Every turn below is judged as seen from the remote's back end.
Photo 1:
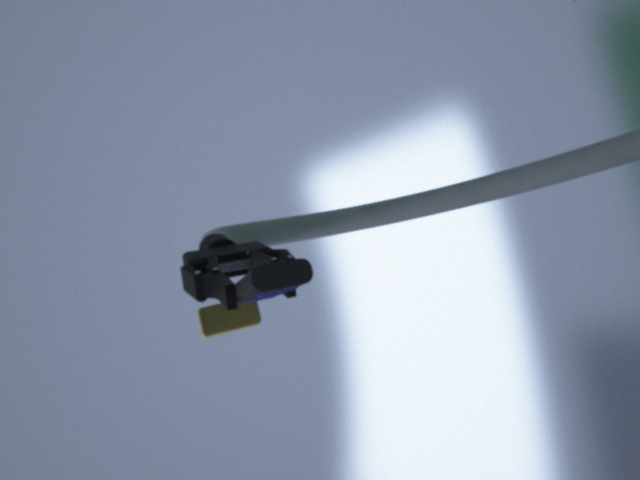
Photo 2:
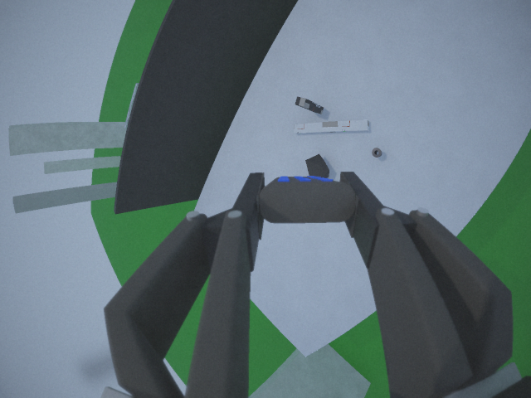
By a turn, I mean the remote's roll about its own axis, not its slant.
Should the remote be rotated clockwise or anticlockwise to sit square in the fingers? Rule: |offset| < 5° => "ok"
ok
